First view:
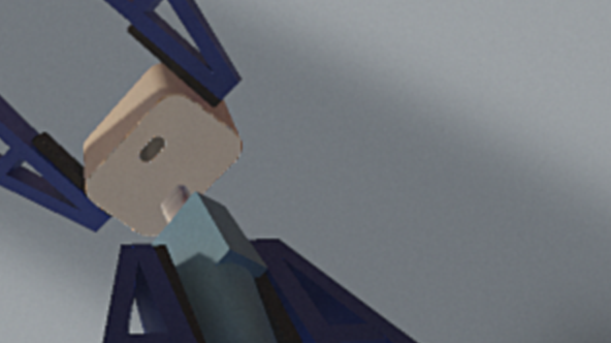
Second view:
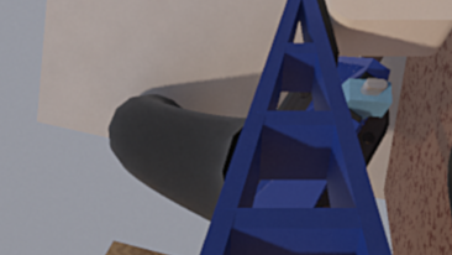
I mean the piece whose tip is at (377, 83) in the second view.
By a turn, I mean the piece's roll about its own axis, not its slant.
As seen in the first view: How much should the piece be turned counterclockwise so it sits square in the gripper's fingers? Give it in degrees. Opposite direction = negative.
+31
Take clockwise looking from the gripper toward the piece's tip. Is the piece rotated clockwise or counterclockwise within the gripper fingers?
Clockwise
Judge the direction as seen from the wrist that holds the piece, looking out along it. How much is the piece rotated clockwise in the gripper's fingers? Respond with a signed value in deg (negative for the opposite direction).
+31
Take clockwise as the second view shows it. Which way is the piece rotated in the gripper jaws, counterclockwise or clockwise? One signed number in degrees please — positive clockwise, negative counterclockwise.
-31
